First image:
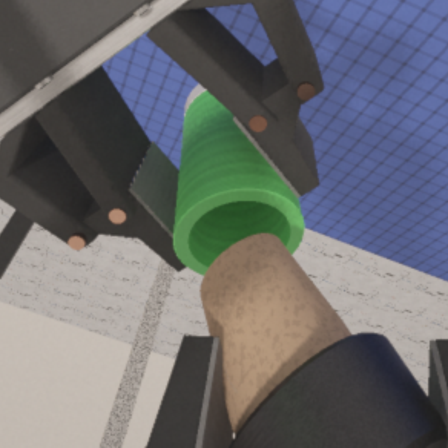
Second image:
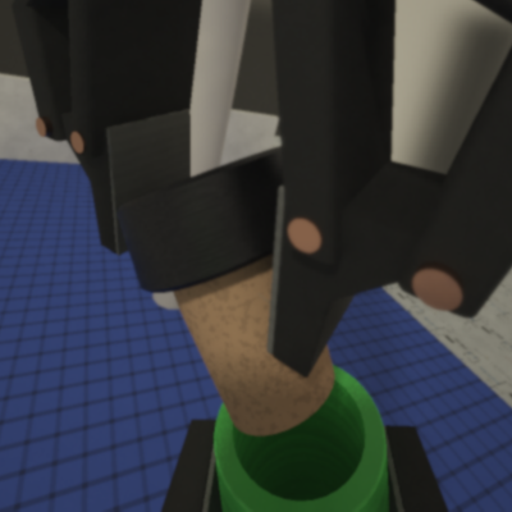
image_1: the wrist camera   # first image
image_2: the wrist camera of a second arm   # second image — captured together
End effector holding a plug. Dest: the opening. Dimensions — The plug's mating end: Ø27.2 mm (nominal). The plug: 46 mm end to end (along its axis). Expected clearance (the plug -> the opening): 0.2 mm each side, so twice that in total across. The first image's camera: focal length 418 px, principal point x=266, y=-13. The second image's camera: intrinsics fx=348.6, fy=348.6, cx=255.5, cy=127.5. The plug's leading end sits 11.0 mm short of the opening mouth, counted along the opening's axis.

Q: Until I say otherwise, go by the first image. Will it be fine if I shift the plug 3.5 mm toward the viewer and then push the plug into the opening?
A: No. That move goes the wrong way. Swing the plug's back end 21° to the left, pivoting on its tip. Shift the plug 3.5 mm away from the viewer. Then slide it straight in.
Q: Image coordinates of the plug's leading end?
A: x=243, y=270
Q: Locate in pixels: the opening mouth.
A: x=240, y=237
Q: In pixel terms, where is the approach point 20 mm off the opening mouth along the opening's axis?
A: x=245, y=320
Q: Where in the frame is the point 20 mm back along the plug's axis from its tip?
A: x=285, y=358
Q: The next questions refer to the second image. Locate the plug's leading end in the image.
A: x=282, y=389
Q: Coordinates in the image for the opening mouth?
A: x=297, y=422
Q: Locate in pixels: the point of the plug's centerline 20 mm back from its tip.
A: x=247, y=291
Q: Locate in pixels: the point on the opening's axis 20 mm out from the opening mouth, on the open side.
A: x=289, y=338
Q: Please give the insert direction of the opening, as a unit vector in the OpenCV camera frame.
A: [0.10, 0.98, 0.15]
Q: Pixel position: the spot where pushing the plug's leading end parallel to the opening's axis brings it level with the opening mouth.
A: x=286, y=435
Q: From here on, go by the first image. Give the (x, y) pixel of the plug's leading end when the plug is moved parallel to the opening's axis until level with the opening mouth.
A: x=240, y=228
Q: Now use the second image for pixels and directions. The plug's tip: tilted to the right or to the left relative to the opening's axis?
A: right
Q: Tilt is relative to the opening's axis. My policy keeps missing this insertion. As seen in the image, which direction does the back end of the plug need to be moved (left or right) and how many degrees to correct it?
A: Right, 15 degrees
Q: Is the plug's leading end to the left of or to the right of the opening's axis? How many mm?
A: 2.4 mm left
